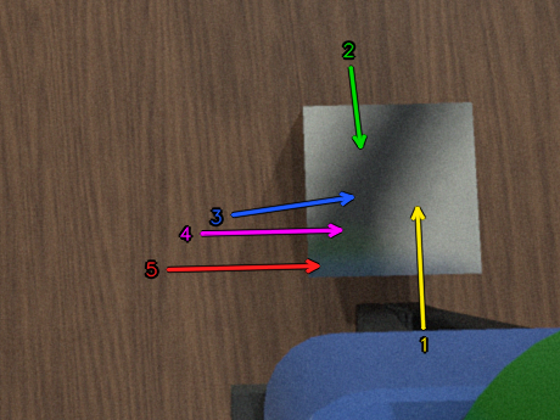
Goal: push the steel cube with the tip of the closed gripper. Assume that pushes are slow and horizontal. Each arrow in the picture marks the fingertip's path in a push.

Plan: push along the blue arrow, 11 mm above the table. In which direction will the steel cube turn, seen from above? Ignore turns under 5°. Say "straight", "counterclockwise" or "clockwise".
straight
